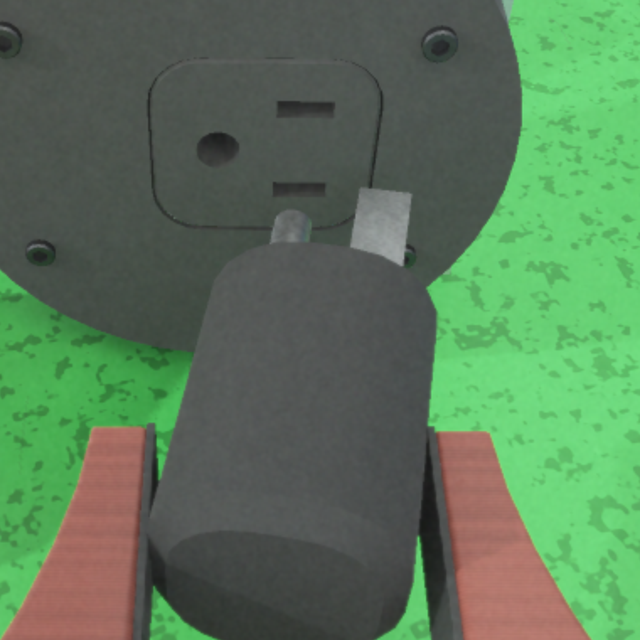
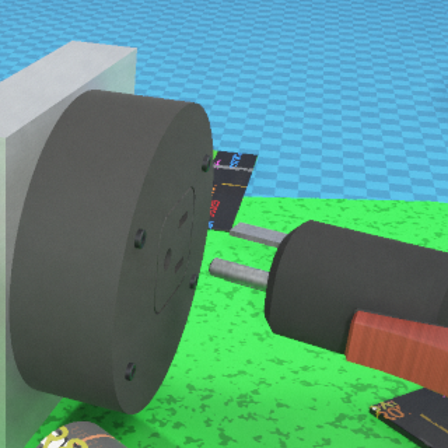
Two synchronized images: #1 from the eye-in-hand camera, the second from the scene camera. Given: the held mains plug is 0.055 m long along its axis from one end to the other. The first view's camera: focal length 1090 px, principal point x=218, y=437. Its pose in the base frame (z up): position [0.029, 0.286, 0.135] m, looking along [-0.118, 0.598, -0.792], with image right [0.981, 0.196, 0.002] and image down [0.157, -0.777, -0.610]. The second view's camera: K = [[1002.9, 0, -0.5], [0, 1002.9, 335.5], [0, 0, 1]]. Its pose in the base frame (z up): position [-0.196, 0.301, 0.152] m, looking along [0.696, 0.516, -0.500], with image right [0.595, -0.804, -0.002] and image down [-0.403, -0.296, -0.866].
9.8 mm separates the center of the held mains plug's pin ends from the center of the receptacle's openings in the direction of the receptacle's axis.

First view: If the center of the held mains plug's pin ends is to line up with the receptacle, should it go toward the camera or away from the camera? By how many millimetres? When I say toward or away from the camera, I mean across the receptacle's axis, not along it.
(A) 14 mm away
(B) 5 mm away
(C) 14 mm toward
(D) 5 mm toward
D
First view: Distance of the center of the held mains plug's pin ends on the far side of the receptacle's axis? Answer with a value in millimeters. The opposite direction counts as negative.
+5
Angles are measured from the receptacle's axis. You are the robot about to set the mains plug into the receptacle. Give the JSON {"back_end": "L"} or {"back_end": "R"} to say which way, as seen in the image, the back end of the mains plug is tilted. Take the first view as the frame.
{"back_end": "L"}
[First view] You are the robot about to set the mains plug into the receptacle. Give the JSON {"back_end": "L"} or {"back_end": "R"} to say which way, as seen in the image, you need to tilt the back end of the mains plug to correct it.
{"back_end": "R"}
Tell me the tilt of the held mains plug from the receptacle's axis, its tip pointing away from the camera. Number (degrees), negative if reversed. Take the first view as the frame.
+1
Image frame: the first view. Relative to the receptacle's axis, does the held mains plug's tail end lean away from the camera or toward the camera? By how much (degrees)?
1° toward
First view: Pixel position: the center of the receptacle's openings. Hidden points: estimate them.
x=263, y=150
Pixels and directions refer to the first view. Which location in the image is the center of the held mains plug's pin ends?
x=339, y=227
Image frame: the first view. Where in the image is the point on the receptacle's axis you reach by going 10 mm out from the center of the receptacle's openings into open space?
x=264, y=201
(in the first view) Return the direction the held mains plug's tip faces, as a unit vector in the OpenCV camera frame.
[0.19, -0.78, 0.60]
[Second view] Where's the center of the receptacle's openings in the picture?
x=175, y=250
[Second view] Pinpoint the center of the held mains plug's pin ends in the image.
x=222, y=257
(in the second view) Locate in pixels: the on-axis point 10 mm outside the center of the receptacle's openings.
x=214, y=257
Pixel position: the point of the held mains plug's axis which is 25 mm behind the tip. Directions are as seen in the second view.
x=317, y=283
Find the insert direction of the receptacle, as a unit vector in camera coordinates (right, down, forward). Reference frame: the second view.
[-0.90, -0.22, 0.38]
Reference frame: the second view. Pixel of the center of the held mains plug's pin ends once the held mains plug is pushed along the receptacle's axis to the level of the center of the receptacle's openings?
x=185, y=250
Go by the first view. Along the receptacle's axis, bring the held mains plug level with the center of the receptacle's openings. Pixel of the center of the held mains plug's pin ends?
x=335, y=177
